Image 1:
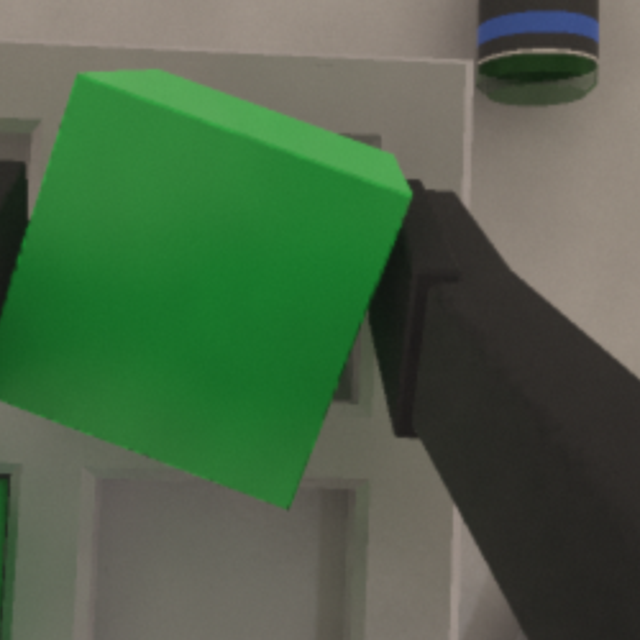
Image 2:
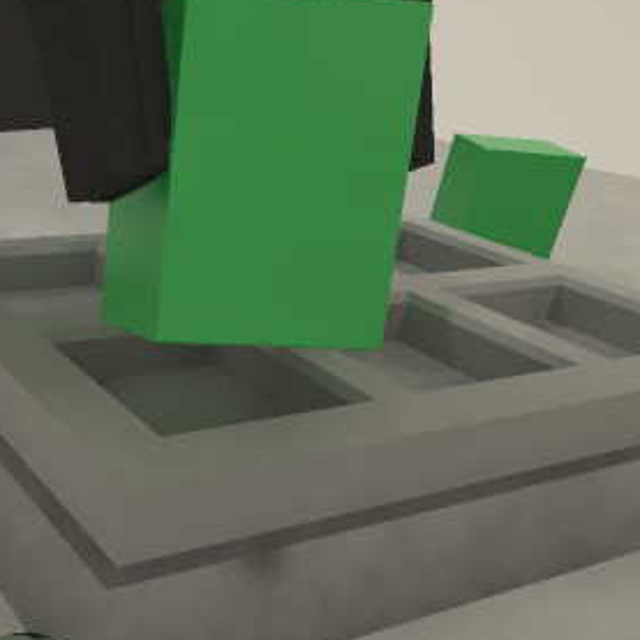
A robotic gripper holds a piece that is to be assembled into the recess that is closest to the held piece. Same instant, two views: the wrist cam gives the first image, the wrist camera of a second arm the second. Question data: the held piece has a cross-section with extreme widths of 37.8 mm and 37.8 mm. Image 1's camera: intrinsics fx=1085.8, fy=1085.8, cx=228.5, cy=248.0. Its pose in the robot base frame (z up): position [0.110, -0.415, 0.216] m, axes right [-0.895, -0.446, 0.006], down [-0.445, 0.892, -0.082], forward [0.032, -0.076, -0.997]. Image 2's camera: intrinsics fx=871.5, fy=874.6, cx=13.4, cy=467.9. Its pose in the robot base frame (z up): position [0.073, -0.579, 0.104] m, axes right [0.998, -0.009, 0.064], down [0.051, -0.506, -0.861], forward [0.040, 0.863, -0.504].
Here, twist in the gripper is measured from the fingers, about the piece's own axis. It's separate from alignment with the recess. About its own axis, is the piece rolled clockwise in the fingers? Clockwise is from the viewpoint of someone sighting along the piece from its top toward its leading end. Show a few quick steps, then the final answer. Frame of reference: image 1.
Across its leading end, its midline runs from [120, 185] to [348, 269]
Square in the fingers, that would run from [114, 219] to [356, 234]
So it's rolled about 17° clockwise
=> yes

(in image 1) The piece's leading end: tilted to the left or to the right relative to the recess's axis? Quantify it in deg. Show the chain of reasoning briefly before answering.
Leading end at [234, 227]
50 mm back along its center line: [187, 295]
If it were straight, that would be at [238, 180]
The difference has a component of 51.8 px to the left
At about 9.12 px/mm, that's 51.8 / 9.12 = 5.7 mm
Its top leans asin(5.7 / 50) = 7° that way, so its leading end points to the right
=> right, 7°

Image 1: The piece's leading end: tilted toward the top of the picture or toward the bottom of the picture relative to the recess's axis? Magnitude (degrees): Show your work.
Leading end at [234, 227]
50 mm back along its center line: [187, 295]
If it were straight, that would be at [238, 180]
The difference has a component of 113.0 px toward the bottom of the picture
At about 9.08 px/mm, that's 113.0 / 9.08 = 12.4 mm
Its top leans asin(12.4 / 50) = 14° that way, so its leading end points toward the top of the picture
=> up, 14°

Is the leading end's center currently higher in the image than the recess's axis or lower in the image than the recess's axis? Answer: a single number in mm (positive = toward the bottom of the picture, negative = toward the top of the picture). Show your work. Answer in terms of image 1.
Leading end at [234, 227], recess at [235, 268]
Gap along the axis ≈ 8.3 mm
Pushed straight in, it lands at [233, 232]
Its miss has a component of 36.3 px toward the top of the picture
Scale that way ≈ 6.13 px/mm
Offset = 36.3 / 6.13 = 5.9 mm
=> -5.9

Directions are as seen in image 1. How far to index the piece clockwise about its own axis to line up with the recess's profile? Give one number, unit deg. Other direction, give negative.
-18
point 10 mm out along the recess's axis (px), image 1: [236, 264]
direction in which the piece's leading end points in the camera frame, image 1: [0.11, -0.17, 0.98]
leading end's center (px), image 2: [226, 334]
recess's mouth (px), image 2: [197, 364]
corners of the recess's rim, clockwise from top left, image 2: [49, 334], [221, 315], [360, 396], [164, 429]
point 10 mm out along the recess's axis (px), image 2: [206, 314]
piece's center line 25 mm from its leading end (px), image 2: [242, 188]
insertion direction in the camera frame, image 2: [-0.06, 0.86, 0.50]
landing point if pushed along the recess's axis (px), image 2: [218, 376]
